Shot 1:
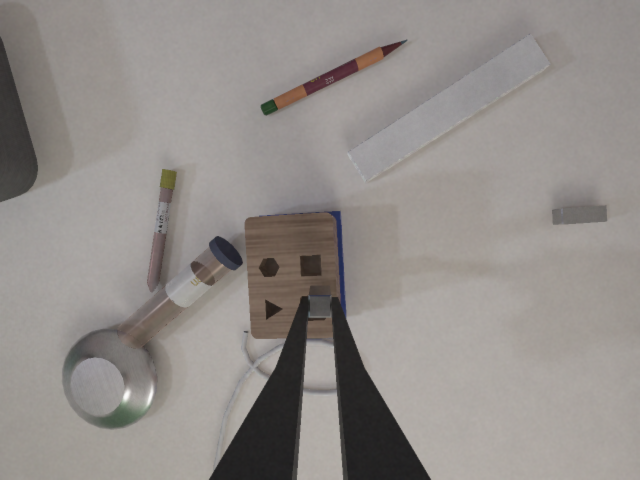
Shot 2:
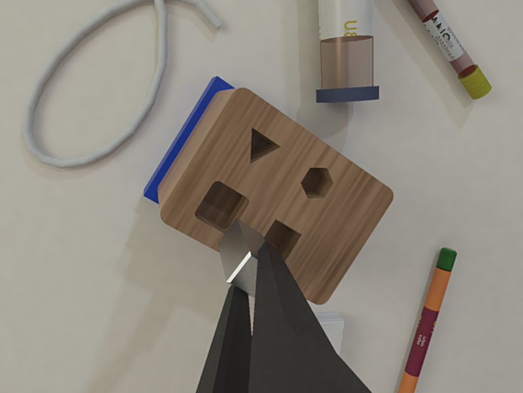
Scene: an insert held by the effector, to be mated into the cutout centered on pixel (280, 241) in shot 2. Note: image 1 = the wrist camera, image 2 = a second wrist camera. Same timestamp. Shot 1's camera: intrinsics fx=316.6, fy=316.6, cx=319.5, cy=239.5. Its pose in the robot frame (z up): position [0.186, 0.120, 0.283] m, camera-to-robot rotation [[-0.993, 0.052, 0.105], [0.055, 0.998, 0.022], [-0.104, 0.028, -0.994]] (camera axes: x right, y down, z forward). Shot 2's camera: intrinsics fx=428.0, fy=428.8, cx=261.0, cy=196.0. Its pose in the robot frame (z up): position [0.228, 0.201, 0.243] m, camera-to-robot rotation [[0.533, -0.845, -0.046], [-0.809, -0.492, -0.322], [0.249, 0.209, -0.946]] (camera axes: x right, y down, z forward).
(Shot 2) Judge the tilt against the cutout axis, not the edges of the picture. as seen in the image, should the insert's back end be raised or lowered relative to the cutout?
it should be raised.

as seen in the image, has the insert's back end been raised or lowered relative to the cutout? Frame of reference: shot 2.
it's been lowered.

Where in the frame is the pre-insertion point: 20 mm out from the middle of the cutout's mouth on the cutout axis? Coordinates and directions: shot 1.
[305, 269]

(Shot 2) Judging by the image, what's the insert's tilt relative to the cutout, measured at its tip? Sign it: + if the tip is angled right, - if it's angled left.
3°

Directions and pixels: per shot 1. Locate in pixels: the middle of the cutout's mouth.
[310, 265]

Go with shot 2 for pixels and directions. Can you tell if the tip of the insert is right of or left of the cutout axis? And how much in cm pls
Left, 1.60 cm

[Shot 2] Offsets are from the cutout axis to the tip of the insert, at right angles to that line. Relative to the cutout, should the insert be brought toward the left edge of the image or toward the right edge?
It should be brought toward the right edge.

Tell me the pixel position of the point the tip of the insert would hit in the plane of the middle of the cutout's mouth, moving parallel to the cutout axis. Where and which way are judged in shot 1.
[321, 292]

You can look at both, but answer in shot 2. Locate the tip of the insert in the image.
[239, 238]

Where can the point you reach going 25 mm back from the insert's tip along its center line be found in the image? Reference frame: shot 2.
[252, 272]

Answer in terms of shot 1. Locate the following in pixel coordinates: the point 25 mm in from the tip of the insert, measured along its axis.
[320, 305]

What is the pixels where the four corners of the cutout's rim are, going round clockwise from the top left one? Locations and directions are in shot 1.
[299, 255], [320, 254], [321, 275], [301, 276]

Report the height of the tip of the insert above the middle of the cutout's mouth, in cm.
0.59 cm

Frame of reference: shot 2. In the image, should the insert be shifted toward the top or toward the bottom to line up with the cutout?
Toward the bottom

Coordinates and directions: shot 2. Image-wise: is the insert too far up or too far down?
Too far up

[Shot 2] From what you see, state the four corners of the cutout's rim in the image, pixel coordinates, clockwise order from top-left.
[275, 219], [302, 235], [284, 262], [257, 247]

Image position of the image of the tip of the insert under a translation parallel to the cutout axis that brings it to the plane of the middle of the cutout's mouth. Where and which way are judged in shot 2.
[236, 232]

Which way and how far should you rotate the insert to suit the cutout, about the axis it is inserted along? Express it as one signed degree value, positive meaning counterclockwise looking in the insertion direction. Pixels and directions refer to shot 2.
+3°

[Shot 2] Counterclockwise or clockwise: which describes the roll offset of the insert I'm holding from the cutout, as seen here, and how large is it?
Clockwise, 3°.

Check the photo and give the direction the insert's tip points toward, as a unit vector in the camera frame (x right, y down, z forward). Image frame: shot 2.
[-0.19, -0.29, 0.94]

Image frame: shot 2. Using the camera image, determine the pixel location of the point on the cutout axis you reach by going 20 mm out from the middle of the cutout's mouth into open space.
[298, 261]

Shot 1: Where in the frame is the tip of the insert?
[320, 294]
